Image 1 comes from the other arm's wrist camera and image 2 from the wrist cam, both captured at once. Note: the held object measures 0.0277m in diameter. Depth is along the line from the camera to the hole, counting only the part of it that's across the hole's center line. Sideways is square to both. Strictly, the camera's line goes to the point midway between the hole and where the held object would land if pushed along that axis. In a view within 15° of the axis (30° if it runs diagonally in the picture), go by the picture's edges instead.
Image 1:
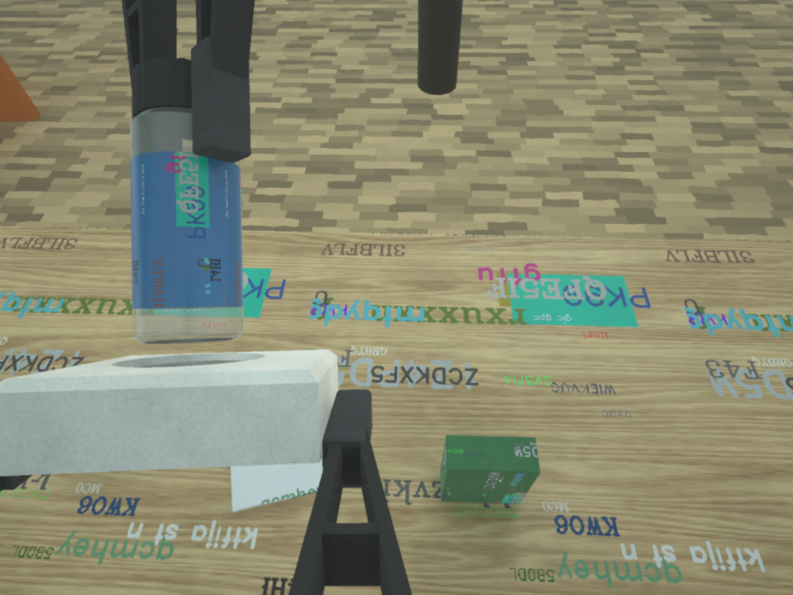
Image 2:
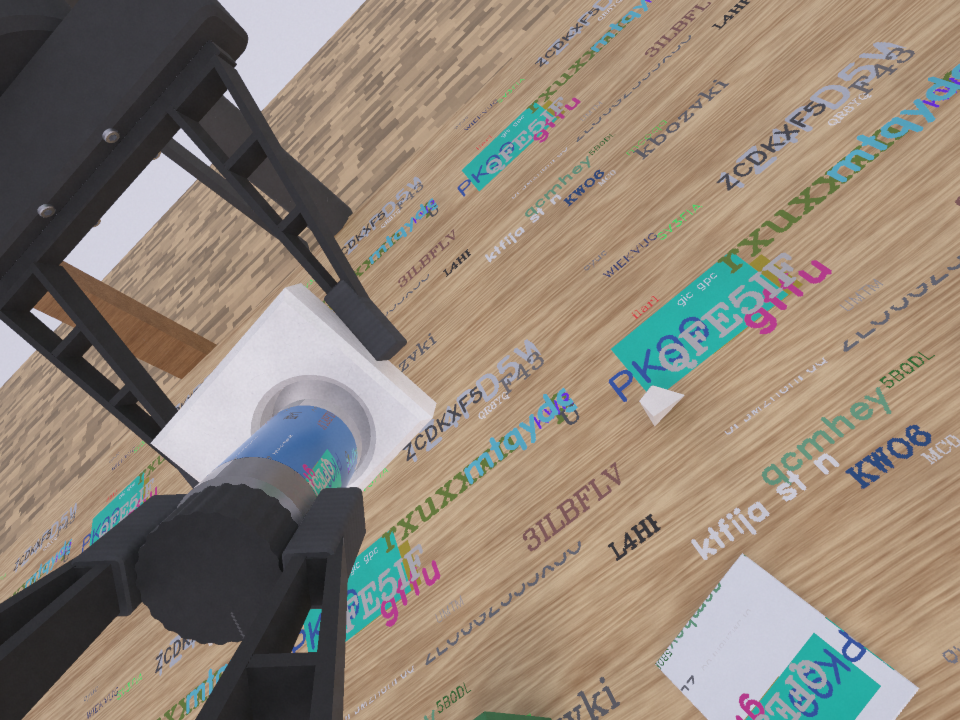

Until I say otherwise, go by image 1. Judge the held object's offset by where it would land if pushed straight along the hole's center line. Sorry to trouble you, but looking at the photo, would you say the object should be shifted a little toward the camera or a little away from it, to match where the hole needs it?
toward
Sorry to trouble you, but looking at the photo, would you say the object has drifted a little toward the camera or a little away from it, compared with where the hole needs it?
away
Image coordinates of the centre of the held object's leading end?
[190, 340]
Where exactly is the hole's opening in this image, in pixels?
[192, 359]
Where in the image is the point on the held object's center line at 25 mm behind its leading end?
[188, 248]
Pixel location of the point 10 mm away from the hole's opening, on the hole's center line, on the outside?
[192, 321]
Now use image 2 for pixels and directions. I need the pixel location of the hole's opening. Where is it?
[313, 435]
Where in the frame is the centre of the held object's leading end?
[316, 442]
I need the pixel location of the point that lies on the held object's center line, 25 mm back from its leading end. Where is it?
[289, 476]
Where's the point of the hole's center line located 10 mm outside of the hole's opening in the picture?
[303, 447]
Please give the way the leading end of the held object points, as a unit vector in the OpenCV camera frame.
[0.00, -0.21, 0.98]
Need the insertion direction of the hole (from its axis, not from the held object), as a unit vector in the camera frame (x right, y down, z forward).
[0.00, -0.21, 0.98]
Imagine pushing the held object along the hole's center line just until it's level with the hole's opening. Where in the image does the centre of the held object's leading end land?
[320, 436]
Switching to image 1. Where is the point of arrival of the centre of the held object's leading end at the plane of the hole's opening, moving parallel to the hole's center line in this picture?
[190, 358]
